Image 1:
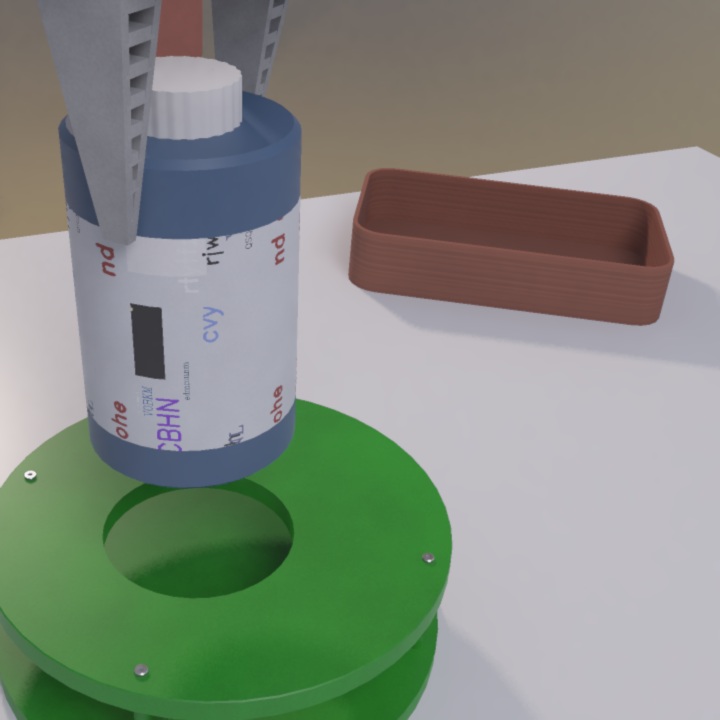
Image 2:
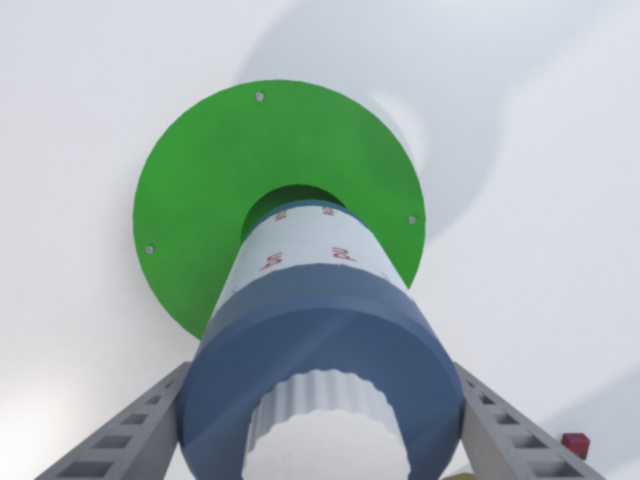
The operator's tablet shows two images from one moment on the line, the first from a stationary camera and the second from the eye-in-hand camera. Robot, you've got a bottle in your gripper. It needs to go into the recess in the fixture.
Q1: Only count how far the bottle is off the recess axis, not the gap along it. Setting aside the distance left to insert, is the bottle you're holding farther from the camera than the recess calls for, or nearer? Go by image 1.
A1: Nearer

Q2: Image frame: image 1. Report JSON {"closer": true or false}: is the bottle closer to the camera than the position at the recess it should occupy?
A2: {"closer": true}

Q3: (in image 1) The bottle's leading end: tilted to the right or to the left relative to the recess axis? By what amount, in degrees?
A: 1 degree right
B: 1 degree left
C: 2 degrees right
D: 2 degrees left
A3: C

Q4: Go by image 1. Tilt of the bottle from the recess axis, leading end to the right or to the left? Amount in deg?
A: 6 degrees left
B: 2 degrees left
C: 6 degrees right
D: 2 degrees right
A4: D

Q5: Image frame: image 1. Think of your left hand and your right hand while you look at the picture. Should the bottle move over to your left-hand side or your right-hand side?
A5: It should move over to the right-hand side.

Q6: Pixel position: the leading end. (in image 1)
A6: (193, 429)

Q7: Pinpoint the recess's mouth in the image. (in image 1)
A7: (199, 529)

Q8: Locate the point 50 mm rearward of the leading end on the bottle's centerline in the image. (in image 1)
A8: (188, 286)

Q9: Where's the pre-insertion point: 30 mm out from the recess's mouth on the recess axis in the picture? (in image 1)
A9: (199, 459)

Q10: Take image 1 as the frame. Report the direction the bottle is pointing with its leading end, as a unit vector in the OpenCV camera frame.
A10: [-0.05, 0.85, 0.52]

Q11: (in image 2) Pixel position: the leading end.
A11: (310, 268)

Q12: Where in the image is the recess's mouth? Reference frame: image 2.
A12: (299, 242)

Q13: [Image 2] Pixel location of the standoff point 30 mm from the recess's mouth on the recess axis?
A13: (299, 259)

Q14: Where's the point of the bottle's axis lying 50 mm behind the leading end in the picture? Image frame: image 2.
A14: (314, 322)

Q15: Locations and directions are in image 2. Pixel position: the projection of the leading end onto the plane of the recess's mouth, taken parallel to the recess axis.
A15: (308, 242)

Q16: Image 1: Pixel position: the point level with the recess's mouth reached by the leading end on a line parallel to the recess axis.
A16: (193, 539)
